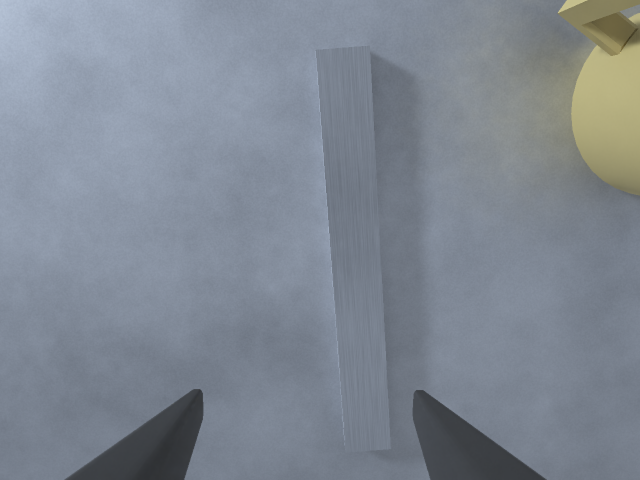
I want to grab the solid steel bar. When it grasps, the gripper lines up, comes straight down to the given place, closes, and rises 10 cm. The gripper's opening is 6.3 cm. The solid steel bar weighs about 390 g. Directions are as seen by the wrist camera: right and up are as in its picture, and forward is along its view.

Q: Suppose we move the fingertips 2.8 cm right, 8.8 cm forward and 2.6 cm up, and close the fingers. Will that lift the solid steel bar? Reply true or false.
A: true

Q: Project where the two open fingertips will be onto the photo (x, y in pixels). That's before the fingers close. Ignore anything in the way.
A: (305, 288) and (440, 289)
